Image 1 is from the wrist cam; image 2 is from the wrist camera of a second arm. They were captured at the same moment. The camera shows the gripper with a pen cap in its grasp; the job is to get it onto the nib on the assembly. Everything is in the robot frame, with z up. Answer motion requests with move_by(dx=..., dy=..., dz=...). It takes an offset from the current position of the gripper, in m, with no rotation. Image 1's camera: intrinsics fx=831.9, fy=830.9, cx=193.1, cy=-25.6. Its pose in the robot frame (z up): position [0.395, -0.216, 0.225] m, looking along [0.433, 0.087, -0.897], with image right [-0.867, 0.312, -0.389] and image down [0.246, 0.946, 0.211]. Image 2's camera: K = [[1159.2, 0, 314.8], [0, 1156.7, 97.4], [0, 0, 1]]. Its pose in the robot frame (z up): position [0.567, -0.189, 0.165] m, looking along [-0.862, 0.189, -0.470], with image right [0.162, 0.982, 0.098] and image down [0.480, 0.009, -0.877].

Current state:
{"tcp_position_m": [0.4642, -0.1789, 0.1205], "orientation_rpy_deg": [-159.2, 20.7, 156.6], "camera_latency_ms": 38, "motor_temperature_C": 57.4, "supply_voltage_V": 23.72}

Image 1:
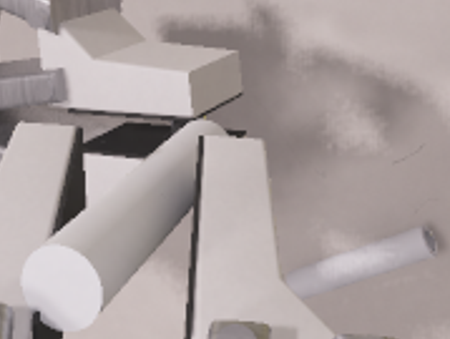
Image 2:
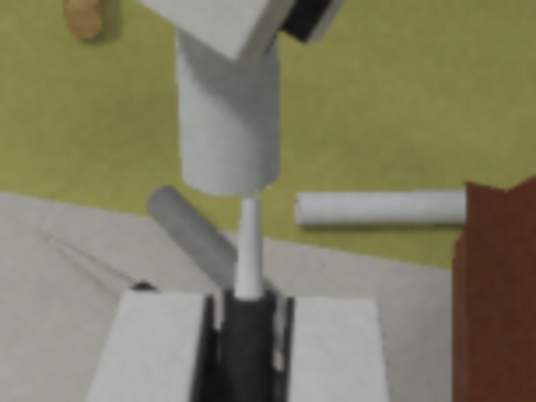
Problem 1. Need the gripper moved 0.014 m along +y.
move_by(dx=0.0000, dy=0.0140, dz=0.0000)
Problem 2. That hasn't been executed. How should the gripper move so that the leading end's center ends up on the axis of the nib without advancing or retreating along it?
move_by(dx=0.0043, dy=0.0016, dz=0.0018)
